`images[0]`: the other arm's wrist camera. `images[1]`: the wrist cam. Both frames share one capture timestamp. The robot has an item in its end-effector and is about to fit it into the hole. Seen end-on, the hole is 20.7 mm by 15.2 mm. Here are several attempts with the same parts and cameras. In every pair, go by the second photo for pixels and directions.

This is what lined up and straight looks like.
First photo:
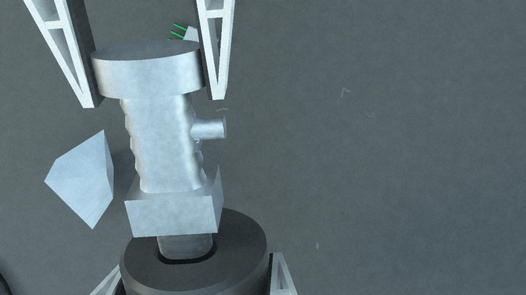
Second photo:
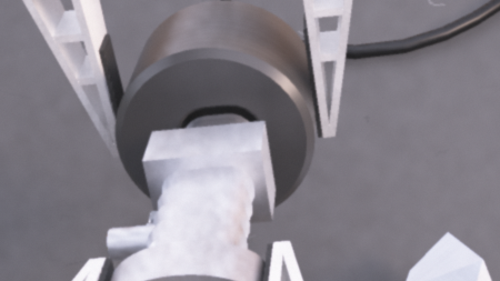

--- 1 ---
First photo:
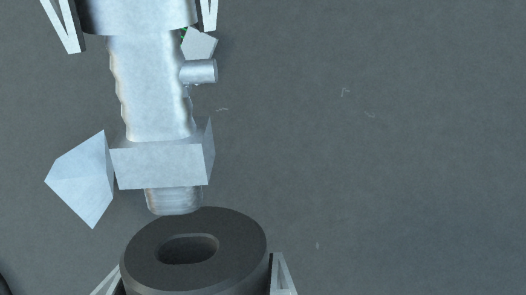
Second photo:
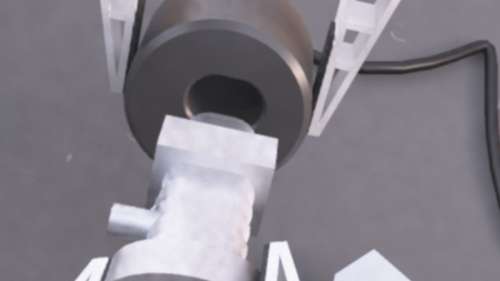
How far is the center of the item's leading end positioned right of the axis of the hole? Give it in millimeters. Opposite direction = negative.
0.4
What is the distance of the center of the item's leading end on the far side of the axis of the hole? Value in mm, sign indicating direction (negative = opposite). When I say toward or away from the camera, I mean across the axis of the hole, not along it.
-0.7
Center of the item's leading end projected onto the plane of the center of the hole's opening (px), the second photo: [226, 102]

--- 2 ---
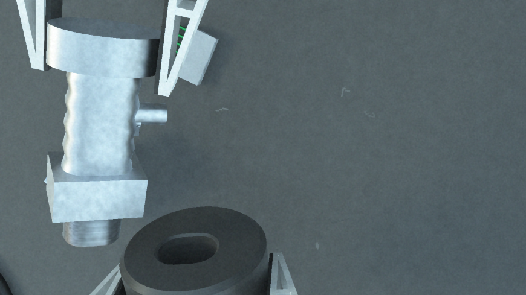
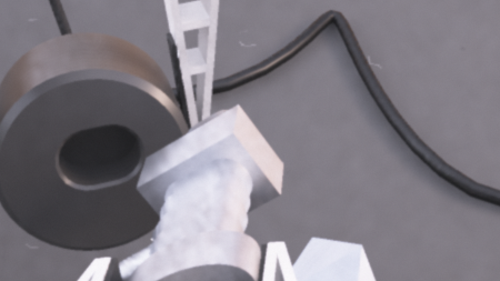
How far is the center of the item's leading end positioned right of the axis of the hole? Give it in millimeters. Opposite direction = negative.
30.1
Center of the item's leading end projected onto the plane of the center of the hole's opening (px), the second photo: [213, 122]
